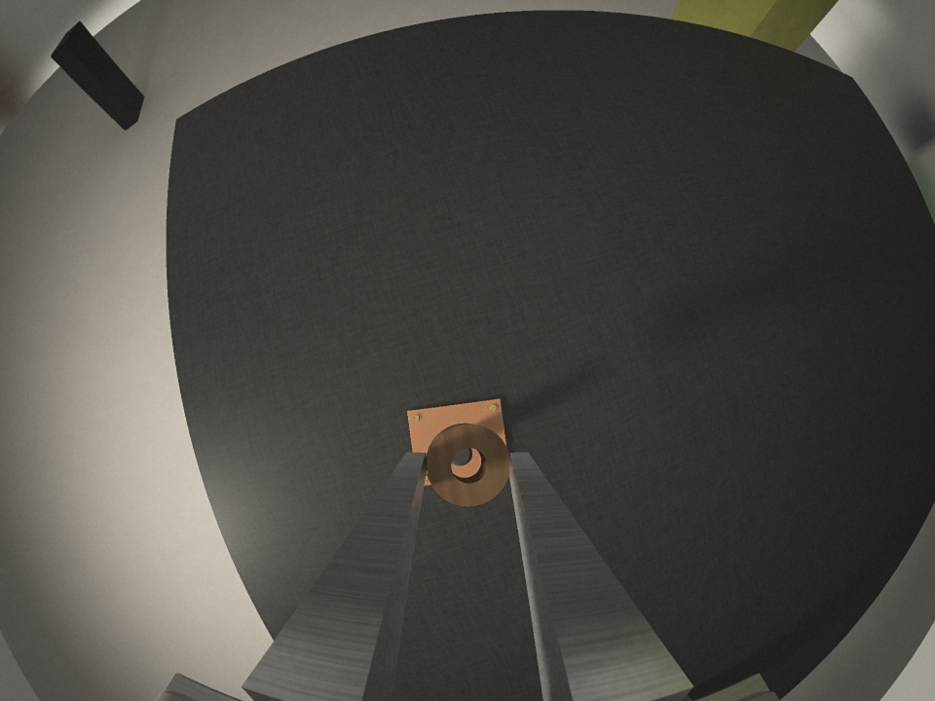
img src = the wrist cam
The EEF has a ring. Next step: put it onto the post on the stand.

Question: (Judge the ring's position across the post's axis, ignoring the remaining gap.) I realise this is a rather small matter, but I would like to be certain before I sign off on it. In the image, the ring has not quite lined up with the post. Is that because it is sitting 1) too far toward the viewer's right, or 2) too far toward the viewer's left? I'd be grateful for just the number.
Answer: 1
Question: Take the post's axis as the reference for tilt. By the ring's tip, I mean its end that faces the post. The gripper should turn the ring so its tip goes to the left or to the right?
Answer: So the tip goes to the right.
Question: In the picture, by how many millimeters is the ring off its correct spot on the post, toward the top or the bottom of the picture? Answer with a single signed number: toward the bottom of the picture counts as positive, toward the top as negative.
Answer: -1.4 mm
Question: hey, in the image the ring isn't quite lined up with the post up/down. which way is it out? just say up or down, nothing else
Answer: up
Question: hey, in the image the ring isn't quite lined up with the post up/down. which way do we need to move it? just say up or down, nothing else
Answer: down
